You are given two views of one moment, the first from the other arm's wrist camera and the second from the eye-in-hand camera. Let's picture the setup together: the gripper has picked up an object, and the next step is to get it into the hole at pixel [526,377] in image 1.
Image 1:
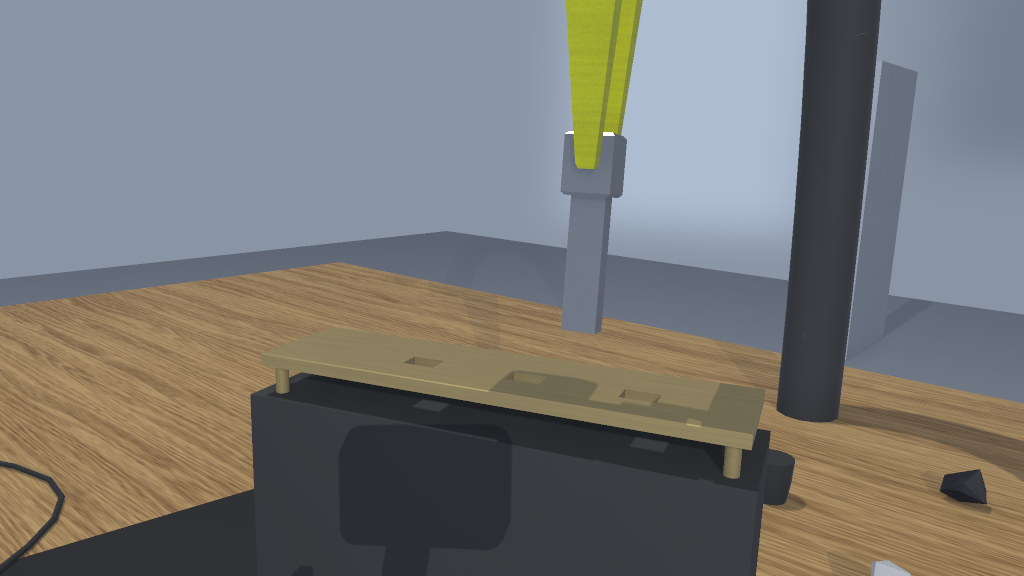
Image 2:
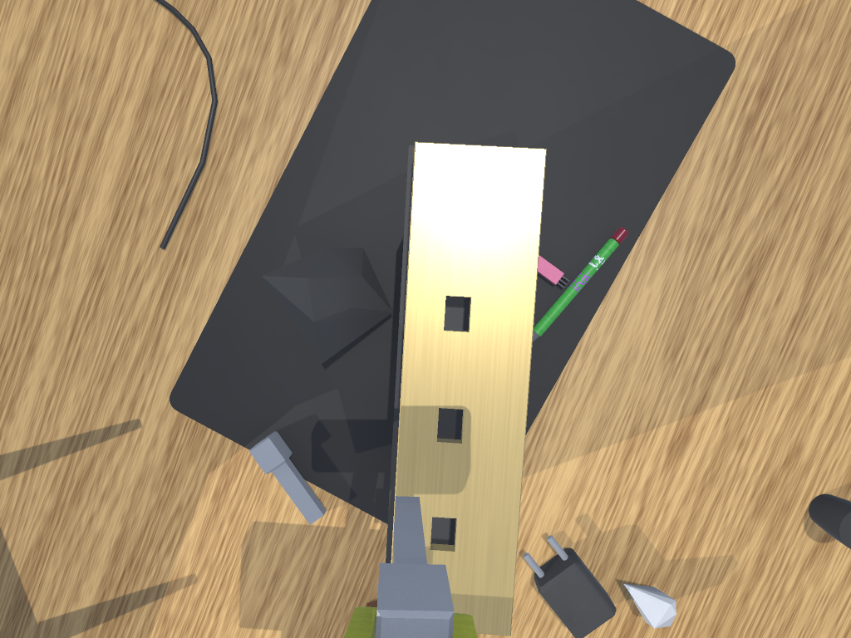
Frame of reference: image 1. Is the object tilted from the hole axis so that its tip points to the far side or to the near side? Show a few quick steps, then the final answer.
If it were straight, the object would be seen about 76° from end-on
It's seen about 80° from end-on
Its tail end leans 80 - 76 = 4° to the far side, so its tip points to the near side
Final answer: near side
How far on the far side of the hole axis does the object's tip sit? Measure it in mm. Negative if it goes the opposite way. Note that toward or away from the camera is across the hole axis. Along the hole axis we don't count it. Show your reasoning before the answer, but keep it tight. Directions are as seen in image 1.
Image 1: tip at [581, 330], hole at [526, 377]
Image 2: tip at [406, 513], hole at [450, 425]
Let g be the gap along the axis, d the offset away from image 1's camera, and s the offset to the right in image 1
s ≈ 18.0 mm
In image 1 it looks 16.0 mm out along the axis: 0.95 g + 0.31 d - 0.01 s = 16.0
In image 2 it looks -18.0 mm across the axis (right is positive): 0.99 d + 0.13 s = -18.0
Solving: g = 23.7 mm, d = -20.5 mm
Final answer: -20.5
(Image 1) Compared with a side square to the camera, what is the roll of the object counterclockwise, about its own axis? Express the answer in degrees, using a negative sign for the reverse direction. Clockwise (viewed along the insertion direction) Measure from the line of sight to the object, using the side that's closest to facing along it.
-16
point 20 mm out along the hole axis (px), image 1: [527, 323]
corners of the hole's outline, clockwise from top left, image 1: [504, 378], [514, 371], [547, 376], [538, 384]
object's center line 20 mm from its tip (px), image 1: [586, 268]
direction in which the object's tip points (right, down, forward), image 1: [-0.06, 0.99, 0.13]
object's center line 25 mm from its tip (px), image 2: [408, 553]
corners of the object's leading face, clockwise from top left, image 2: [395, 496], [419, 496], [417, 530], [393, 529]
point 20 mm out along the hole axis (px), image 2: [452, 441]
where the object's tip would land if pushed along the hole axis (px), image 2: [409, 485]
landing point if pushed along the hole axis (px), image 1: [577, 399]
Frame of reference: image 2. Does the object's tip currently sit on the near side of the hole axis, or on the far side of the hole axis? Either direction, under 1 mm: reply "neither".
far side
